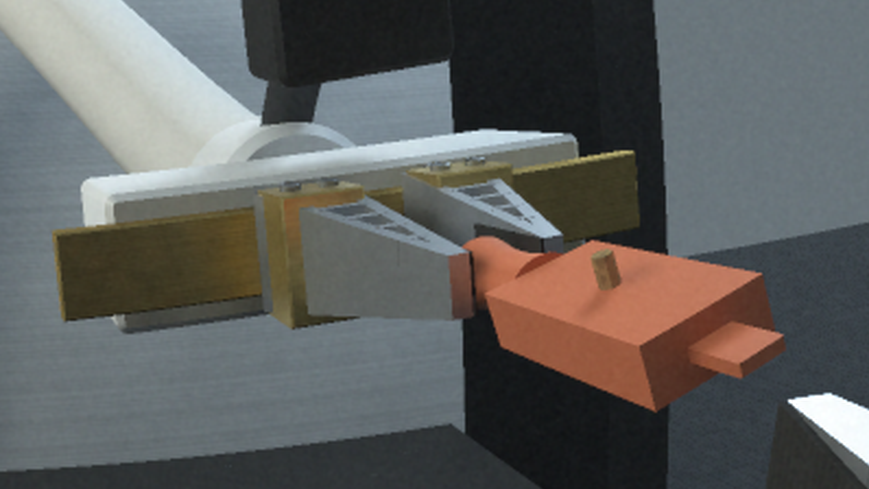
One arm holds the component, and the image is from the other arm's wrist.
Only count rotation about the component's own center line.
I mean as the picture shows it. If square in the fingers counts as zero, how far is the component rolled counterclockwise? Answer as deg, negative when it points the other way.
14
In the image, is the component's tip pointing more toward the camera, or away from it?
toward
